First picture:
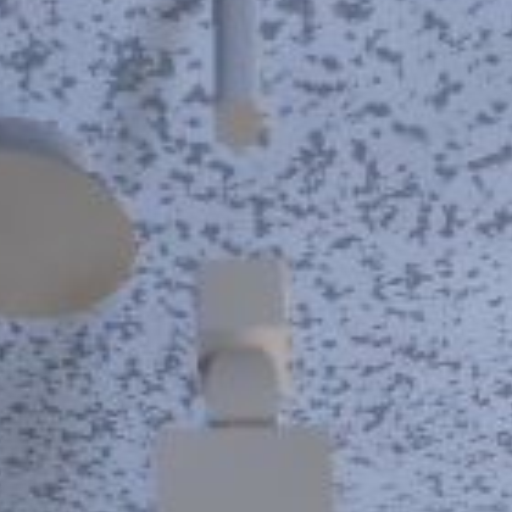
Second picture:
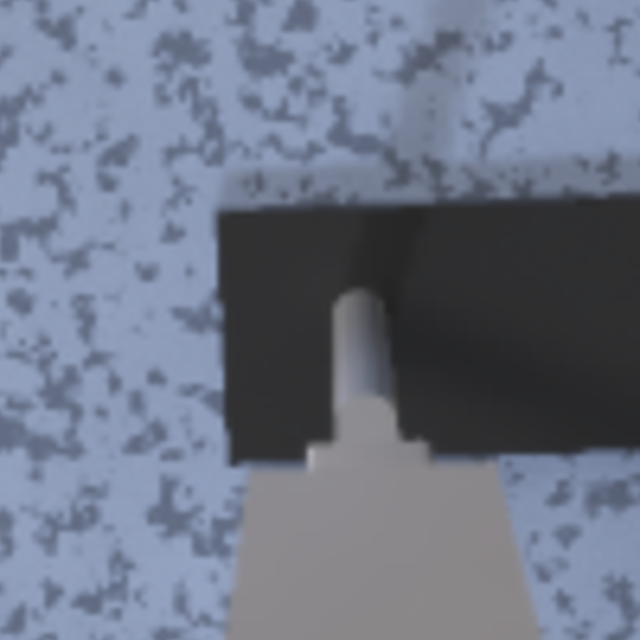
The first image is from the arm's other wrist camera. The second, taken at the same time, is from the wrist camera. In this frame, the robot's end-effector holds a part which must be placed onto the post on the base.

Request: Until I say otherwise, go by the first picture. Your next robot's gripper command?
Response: It's lined up and straight, so slide it straight on.

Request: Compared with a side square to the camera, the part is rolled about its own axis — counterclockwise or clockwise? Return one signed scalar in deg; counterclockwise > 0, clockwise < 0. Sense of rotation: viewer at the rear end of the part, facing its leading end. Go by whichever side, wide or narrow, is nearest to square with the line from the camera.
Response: +1
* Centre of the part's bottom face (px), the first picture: [241, 292]
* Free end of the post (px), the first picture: [237, 124]
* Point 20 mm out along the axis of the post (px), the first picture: [240, 248]
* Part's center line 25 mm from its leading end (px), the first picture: [245, 478]
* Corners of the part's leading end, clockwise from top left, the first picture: [194, 257], [284, 255], [284, 325], [200, 328]
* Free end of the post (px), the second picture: [367, 436]
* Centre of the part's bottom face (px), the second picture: [371, 513]
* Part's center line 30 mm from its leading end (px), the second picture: [378, 630]
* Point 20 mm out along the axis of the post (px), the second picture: [370, 492]
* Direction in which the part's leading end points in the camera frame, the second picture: [-0.01, -0.23, 0.97]
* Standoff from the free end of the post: 26.6 mm
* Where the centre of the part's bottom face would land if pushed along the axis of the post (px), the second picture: [367, 436]
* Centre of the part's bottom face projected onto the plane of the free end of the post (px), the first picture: [237, 124]
